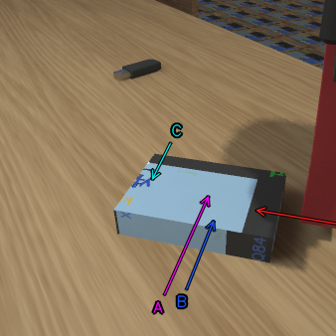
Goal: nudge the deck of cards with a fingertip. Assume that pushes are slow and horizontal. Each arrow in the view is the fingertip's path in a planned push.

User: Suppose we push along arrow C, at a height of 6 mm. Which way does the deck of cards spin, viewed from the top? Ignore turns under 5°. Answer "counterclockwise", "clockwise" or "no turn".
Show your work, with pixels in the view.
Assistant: The push goes from [170, 143] to [152, 178].
In the view, it goes mostly down.
The center of mass is at [205, 202].
The push's line passes left of the center of mass.
Pushing down, left of the center of mass, turns it counterclockwise.
Answer: counterclockwise
